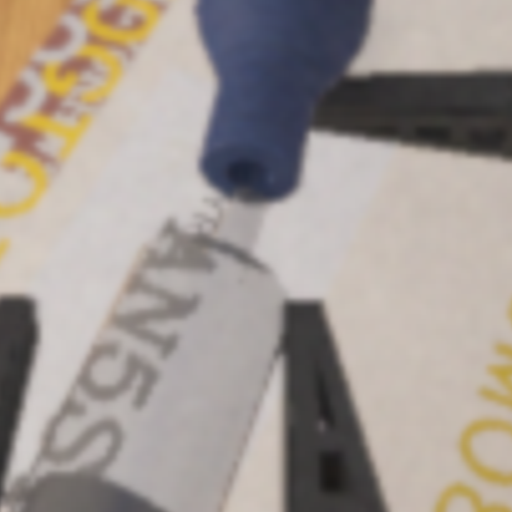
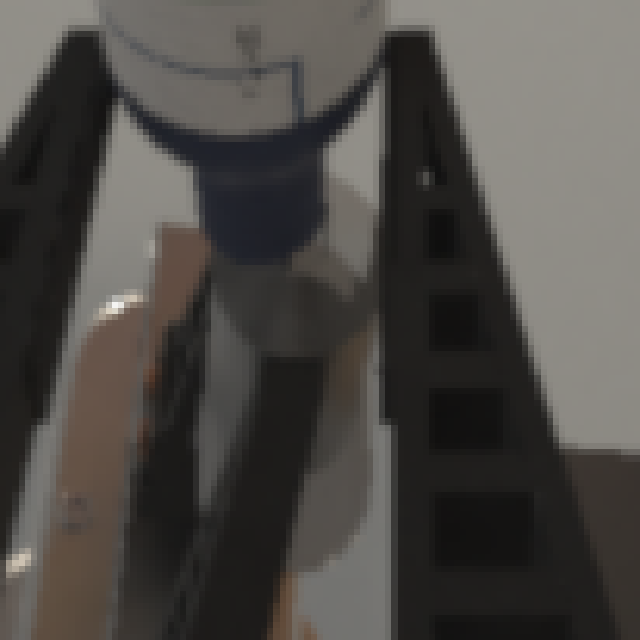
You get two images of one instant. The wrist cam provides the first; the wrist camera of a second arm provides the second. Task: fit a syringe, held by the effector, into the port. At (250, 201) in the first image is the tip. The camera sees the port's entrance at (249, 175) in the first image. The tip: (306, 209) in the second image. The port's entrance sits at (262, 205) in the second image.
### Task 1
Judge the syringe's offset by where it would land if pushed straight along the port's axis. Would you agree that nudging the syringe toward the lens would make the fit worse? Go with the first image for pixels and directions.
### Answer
No

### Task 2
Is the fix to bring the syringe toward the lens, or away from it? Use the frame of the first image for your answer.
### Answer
Toward the lens, 4.2 mm.

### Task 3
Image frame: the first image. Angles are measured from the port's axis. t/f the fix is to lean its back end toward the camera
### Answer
false

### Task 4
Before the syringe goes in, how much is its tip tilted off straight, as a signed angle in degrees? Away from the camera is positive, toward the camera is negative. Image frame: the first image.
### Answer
+3°
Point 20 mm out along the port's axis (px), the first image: (217, 332)
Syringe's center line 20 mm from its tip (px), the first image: (190, 343)
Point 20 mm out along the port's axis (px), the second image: (271, 312)
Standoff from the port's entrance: 0.5 mm
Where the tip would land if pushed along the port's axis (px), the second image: (306, 206)
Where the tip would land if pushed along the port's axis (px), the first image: (251, 197)
